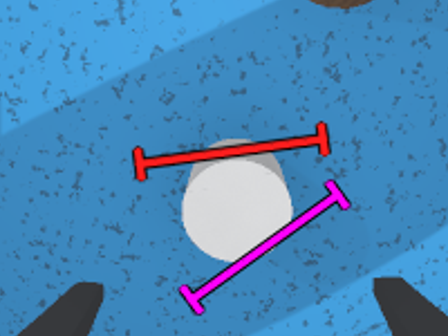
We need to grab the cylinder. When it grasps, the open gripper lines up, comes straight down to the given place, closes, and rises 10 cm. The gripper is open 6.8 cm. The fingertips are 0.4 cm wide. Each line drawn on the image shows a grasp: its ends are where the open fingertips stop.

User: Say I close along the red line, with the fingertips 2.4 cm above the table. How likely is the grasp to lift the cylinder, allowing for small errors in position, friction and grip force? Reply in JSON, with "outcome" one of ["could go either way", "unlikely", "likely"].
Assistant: {"outcome": "unlikely"}
